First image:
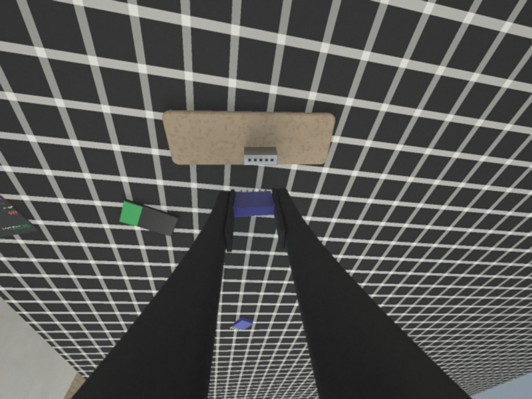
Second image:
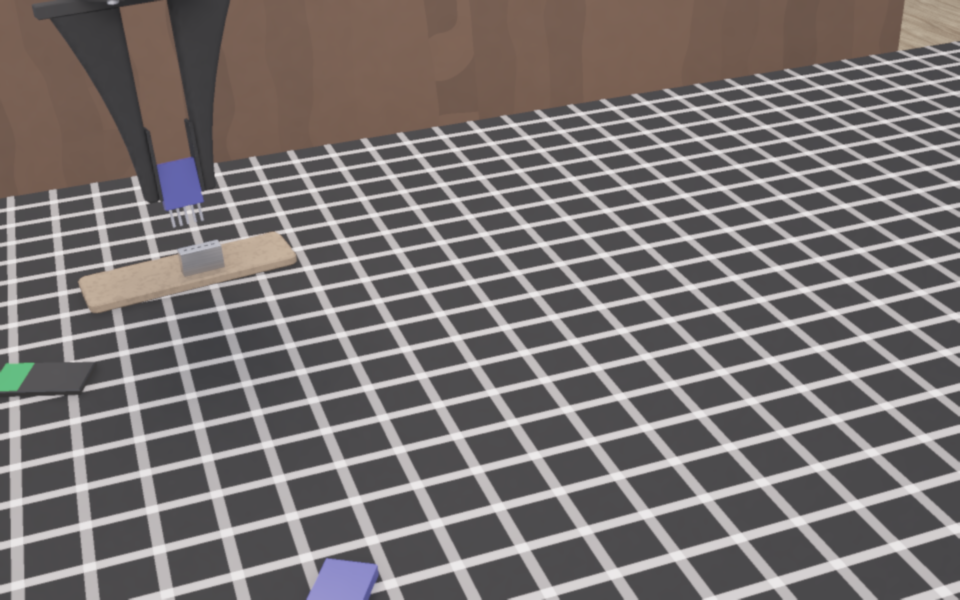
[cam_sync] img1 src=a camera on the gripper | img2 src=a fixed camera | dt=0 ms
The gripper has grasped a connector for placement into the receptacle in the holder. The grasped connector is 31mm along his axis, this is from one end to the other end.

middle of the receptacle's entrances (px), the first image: (260, 160)
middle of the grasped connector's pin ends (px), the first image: (253, 190)
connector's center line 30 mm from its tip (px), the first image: (254, 210)
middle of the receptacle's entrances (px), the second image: (199, 246)
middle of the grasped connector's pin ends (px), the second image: (188, 223)
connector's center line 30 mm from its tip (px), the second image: (174, 163)
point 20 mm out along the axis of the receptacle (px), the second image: (192, 210)
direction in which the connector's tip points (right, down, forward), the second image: [0.17, 0.95, 0.25]
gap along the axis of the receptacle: 18.4 mm
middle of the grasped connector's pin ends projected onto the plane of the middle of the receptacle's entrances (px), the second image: (194, 257)
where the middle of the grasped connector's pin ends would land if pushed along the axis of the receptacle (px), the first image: (252, 174)

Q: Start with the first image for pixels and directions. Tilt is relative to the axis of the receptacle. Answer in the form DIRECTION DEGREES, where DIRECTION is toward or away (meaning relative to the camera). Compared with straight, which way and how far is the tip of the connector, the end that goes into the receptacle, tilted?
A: away 16

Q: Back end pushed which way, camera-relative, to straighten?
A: Away from the camera.

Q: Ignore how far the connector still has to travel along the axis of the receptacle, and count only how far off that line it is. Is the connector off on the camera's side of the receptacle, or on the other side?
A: the other side

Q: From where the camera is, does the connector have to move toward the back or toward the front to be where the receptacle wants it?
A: front

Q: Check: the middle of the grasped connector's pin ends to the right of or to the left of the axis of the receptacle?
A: left

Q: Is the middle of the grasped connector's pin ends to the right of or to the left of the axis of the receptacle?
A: left

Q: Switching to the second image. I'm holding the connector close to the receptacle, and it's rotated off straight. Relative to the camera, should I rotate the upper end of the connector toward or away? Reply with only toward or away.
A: toward

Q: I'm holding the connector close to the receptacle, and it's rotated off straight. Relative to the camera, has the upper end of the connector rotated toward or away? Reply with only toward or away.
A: away
